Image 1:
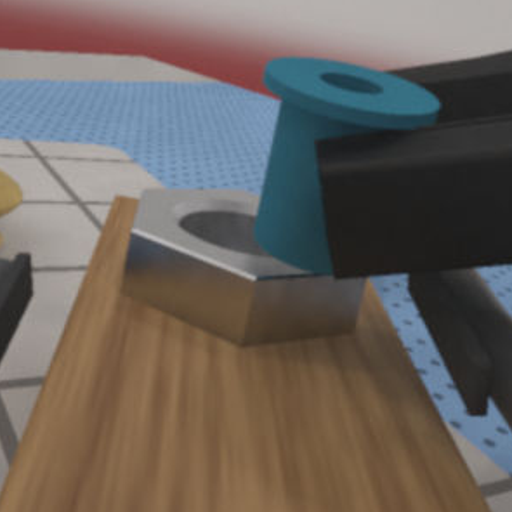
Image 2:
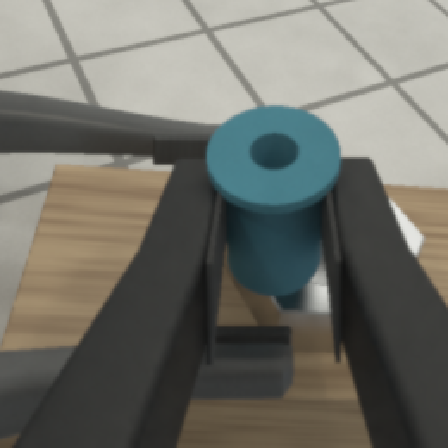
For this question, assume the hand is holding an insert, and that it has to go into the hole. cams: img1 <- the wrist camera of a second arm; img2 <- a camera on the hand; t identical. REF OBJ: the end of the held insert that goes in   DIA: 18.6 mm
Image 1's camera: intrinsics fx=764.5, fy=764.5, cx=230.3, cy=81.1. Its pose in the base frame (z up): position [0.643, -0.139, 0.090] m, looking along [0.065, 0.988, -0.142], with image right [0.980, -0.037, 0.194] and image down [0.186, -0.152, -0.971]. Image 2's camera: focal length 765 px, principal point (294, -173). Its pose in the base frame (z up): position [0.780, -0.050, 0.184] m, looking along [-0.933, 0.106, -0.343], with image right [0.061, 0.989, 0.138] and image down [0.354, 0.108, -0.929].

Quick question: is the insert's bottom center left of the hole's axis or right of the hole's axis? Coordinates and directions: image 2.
left
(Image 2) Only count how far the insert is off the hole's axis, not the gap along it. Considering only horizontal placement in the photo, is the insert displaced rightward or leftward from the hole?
It's displaced leftward.
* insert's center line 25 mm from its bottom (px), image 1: (350, 87)
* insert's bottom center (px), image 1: (313, 242)
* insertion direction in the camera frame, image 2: [-0.14, 0.93, 0.34]
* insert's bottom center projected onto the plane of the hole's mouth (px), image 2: (272, 265)
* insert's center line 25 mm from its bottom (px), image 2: (274, 153)
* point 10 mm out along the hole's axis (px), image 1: (259, 169)
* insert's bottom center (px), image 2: (274, 253)
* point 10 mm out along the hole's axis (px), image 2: (334, 195)
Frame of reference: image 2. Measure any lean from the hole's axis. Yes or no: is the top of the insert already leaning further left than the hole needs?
yes
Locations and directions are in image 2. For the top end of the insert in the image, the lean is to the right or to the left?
left
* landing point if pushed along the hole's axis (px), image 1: (308, 263)
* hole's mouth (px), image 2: (327, 231)
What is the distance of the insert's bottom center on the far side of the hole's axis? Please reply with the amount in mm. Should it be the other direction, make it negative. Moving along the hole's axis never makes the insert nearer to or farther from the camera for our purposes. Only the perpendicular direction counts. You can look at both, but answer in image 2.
-11
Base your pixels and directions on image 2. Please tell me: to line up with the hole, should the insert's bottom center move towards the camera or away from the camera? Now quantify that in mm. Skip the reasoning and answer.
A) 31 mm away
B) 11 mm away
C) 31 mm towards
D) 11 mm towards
B
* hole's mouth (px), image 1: (247, 226)
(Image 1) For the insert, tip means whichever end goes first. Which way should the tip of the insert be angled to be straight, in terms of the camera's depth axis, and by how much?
Toward the camera, 7°
